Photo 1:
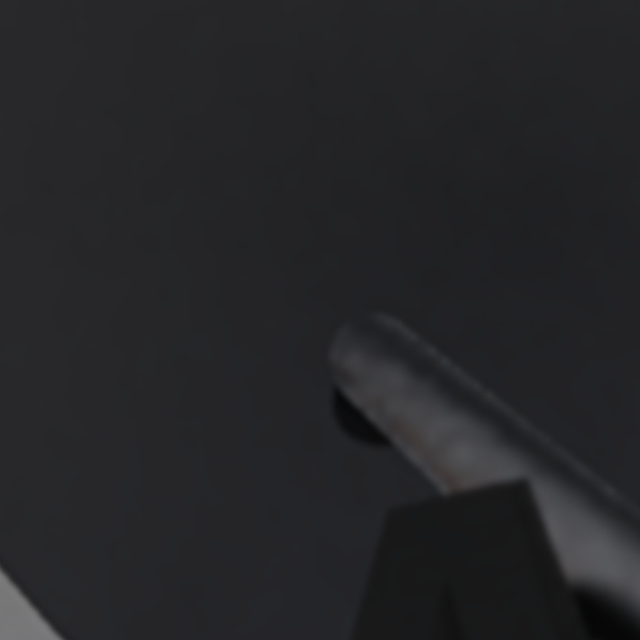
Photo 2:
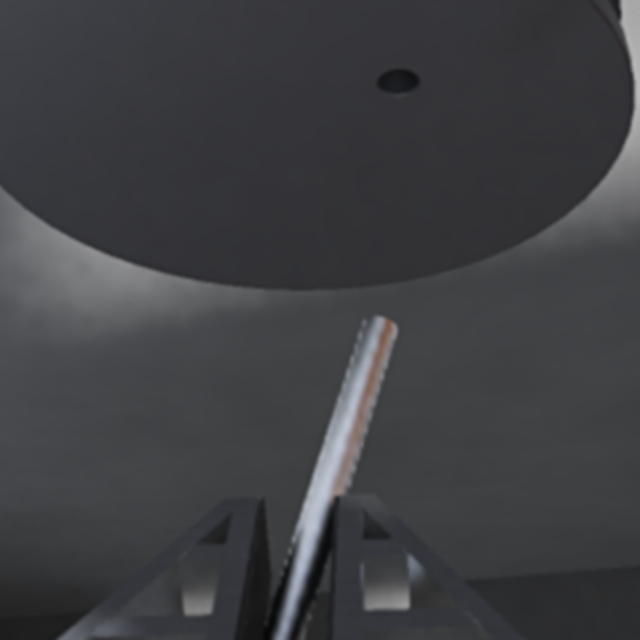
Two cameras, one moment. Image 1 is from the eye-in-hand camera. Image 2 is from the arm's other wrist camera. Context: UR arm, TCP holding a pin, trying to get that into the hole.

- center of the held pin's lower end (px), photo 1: (373, 359)
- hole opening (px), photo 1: (374, 404)
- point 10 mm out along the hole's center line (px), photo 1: (374, 445)
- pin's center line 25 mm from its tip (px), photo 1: (571, 534)
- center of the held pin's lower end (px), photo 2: (380, 325)
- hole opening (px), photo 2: (398, 83)
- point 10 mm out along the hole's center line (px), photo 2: (401, 141)
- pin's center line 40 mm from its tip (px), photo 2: (295, 595)
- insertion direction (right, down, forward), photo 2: [-0.02, -0.92, 0.39]
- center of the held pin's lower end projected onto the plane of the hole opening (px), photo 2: (373, 127)
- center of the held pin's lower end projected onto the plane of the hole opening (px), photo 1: (373, 244)
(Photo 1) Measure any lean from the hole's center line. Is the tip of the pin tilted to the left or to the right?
The tip is tilted to the left.
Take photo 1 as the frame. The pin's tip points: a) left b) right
a
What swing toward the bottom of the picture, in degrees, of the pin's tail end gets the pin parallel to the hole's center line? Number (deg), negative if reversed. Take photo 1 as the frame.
-1
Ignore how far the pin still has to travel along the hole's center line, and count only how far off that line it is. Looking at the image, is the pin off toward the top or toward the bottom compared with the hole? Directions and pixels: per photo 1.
It's off toward the top of the image.
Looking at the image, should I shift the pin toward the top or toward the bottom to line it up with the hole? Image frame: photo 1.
Shift it toward the bottom of the image.
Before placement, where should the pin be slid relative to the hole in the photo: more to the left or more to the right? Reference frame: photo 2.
It should be slid more to the right.
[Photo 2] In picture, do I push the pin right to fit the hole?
Yes
